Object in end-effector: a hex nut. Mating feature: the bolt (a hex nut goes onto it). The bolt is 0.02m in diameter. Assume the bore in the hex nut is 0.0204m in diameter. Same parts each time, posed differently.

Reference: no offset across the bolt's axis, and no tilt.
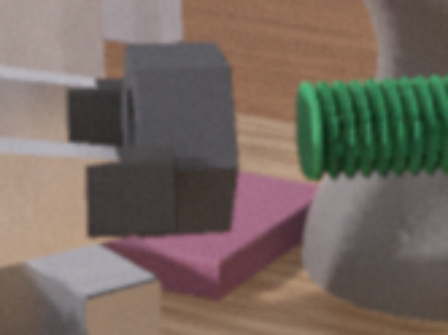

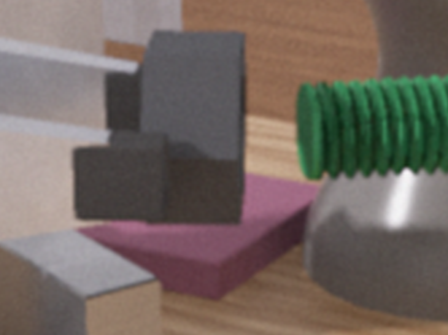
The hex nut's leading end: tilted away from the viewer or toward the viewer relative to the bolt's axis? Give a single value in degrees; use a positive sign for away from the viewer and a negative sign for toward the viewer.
-11

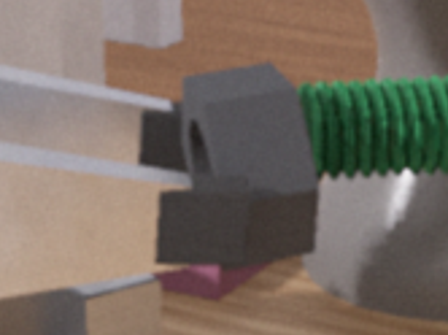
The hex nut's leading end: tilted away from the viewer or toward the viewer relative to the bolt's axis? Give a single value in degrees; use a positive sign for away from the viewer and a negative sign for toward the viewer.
2
